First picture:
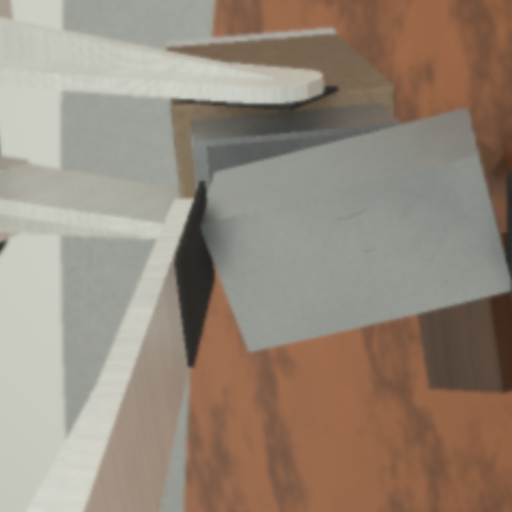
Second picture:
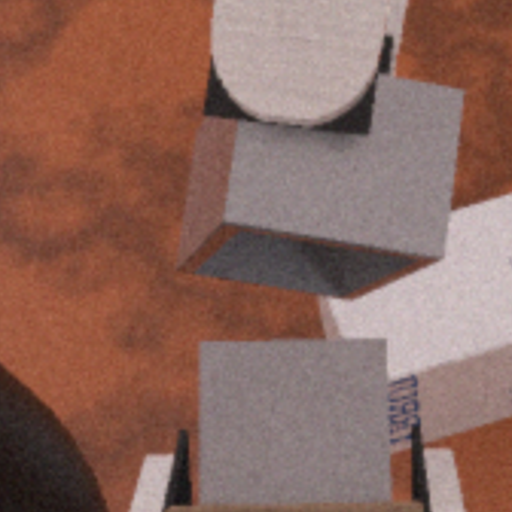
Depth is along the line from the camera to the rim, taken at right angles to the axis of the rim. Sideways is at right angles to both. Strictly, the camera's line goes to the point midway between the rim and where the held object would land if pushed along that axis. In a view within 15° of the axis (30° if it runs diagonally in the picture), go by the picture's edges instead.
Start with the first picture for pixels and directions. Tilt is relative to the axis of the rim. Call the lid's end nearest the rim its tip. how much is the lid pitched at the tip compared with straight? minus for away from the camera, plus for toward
+3.2°

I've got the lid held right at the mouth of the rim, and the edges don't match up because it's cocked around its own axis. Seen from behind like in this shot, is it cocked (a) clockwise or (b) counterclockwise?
b

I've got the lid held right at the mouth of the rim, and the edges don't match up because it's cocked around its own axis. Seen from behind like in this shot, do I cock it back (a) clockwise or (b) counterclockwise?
a

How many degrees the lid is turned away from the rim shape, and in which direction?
13.7° counterclockwise

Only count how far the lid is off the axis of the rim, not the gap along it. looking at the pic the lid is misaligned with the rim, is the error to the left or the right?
to the right

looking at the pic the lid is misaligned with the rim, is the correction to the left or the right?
to the left

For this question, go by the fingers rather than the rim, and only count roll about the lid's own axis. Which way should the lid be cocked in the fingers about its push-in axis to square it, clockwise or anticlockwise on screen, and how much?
clockwise, 13.7°

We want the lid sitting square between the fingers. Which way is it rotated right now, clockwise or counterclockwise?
Right now it's rotated counterclockwise, by 13.7°.

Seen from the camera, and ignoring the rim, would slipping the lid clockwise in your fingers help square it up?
Yes

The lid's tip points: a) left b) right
b

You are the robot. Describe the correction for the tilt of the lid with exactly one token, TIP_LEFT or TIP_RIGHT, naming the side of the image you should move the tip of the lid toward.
TIP_LEFT

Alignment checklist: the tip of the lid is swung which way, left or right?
right
